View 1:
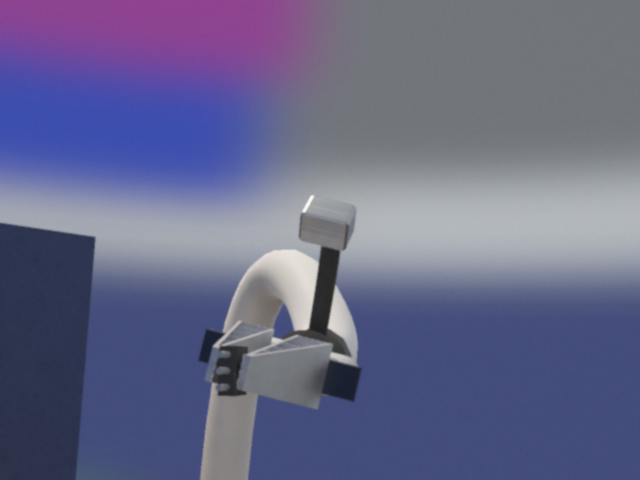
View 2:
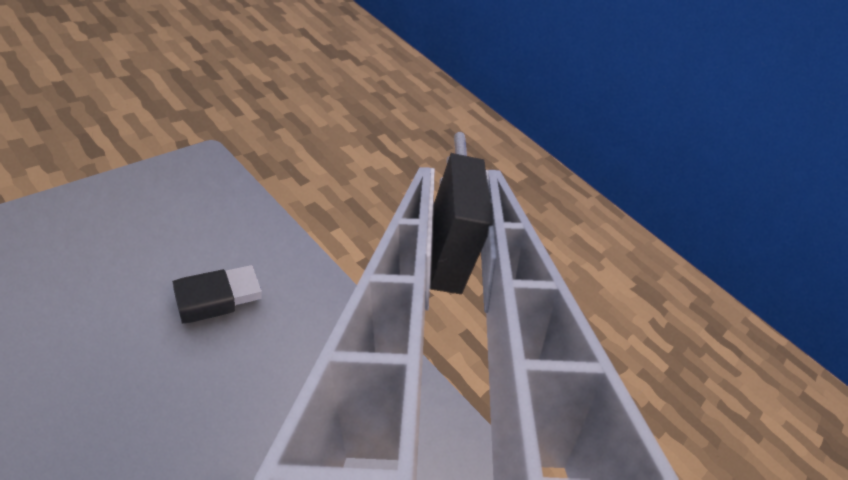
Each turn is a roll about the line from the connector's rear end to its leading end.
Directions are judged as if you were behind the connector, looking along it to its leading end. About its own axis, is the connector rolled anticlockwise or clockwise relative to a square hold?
clockwise
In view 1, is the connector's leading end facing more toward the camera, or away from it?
toward
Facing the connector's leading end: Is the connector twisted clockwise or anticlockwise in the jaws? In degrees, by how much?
13° anticlockwise
